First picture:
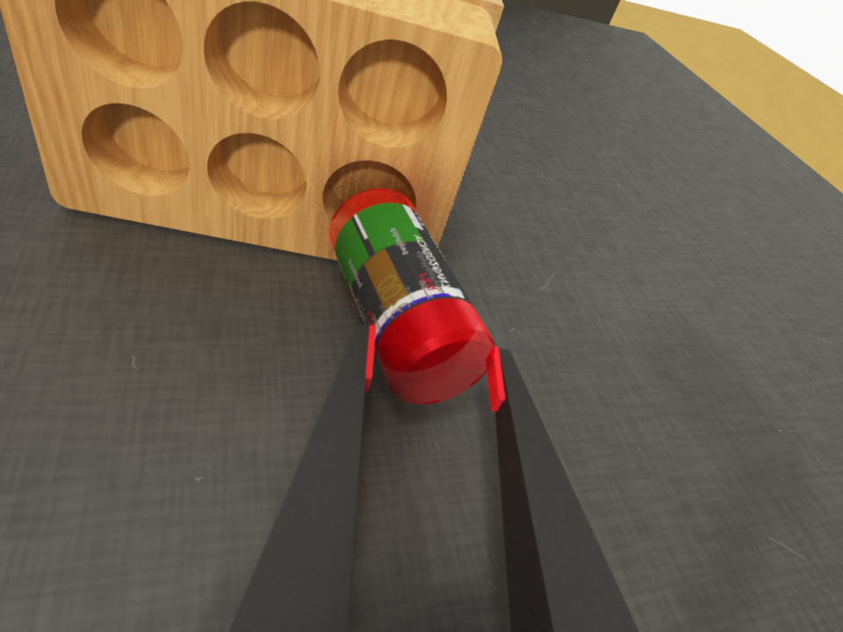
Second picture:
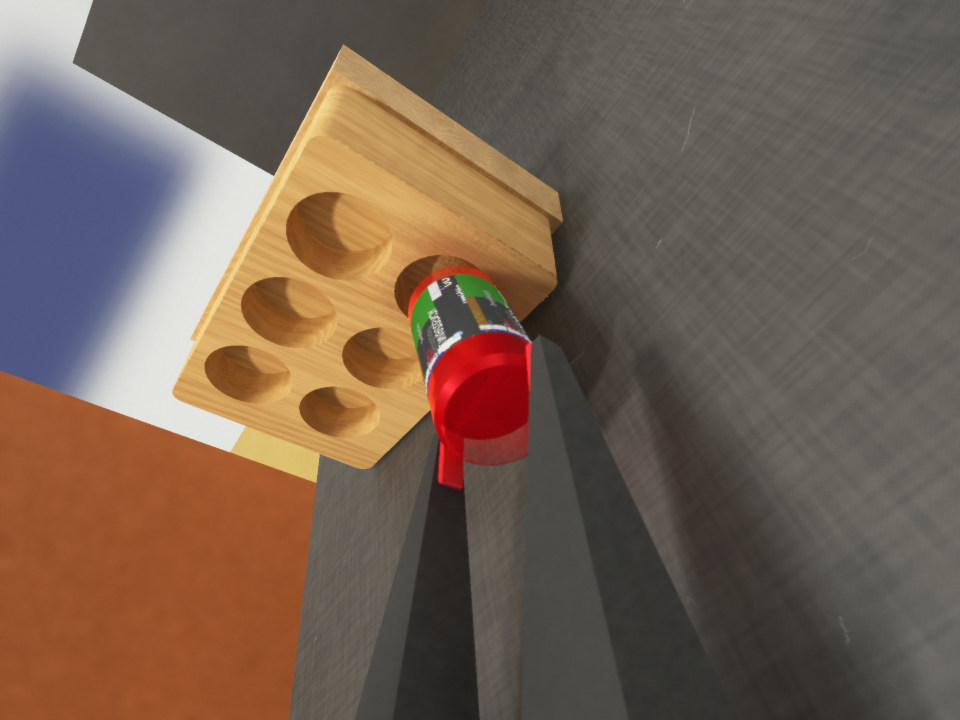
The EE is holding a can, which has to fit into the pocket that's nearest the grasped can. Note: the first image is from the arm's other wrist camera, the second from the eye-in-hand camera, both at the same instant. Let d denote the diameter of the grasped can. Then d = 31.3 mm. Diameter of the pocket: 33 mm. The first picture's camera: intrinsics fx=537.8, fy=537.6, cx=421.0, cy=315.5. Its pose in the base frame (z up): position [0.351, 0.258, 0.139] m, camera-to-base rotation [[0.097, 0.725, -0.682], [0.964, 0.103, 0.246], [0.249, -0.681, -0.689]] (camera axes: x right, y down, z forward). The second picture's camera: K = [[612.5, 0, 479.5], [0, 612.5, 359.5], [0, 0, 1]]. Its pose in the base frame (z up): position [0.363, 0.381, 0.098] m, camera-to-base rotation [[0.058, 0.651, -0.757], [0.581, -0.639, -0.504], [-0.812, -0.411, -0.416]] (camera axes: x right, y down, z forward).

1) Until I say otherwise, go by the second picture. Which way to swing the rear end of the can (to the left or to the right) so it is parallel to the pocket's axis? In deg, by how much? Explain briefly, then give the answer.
Leading end at (454, 309)
50 mm back along its center line: (485, 380)
If it were straight, that would be at (449, 428)
The difference has a component of 31.8 px to the right
At about 3.72 px/mm, that's 31.8 / 3.72 = 8.5 mm
Its rear end leans asin(8.5 / 50) = 10° that way, so its leading end points to the left
Answer: Left, 10°
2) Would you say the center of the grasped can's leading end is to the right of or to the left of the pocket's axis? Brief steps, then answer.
Leading end at (454, 309), pocket at (442, 295)
Gap along the axis ≈ 6.5 mm
Pushed straight in, it lands at (455, 297)
Its miss has a component of 12.4 px to the right
Scale that way ≈ 2.95 px/mm
Offset = 12.4 / 2.95 = 4.2 mm
Answer: Right
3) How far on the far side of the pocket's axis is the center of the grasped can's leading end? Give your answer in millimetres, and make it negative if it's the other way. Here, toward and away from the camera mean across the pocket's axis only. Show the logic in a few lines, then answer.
The second picture: leading end at (454, 309), pocket at (442, 295)
The first picture: leading end at (371, 223), pocket at (369, 202)
Let g be the gap along the axis, d the offset away from the second picture's camera, and s the offset to the right in the second picture
s ≈ 4.2 mm
In the second picture it looks 4.5 mm out along the axis: 0.64 g + 0.77 d - 0.01 s = 4.5
In the first picture it looks 1.4 mm across the axis (right is positive): -0.89 d + 0.45 s = 1.4
Solving: g = 6.4 mm, d = 0.6 mm
Answer: 0.6
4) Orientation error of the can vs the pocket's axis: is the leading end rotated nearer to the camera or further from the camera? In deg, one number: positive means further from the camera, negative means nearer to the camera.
19
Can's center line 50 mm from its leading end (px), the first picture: (422, 326)
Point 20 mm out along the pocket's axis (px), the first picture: (365, 237)
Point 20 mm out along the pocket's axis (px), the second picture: (440, 335)
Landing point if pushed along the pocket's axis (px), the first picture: (372, 212)
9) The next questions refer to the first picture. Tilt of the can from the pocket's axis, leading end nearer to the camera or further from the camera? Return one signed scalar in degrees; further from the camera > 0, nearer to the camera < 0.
-1
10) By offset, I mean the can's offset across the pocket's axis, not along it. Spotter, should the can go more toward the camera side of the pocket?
Yes
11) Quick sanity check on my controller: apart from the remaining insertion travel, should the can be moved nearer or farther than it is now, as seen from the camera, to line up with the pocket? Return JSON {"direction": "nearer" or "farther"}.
{"direction": "nearer"}
